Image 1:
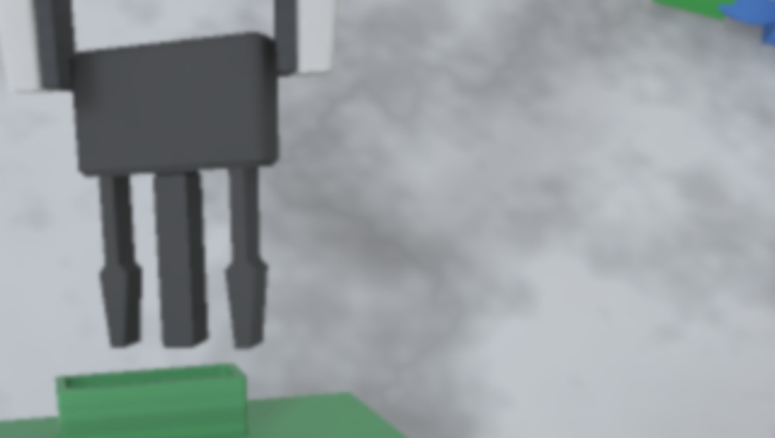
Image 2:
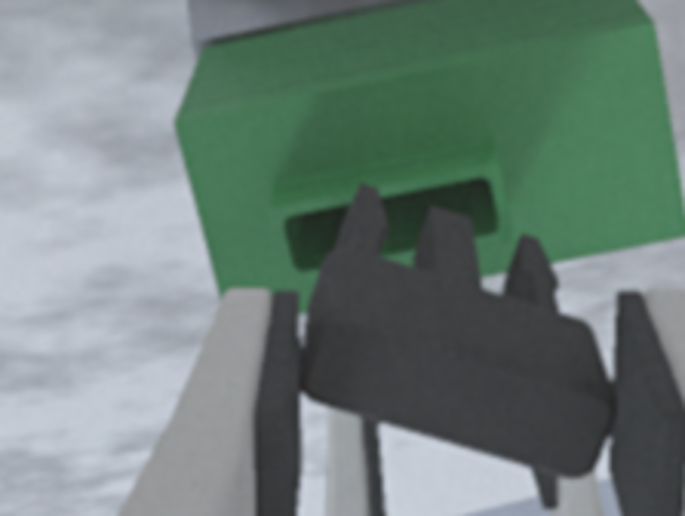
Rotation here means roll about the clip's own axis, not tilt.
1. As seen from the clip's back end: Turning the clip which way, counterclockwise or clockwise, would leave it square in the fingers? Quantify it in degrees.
counterclockwise, 18 deg
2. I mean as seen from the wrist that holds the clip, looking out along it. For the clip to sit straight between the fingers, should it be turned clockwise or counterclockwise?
counterclockwise
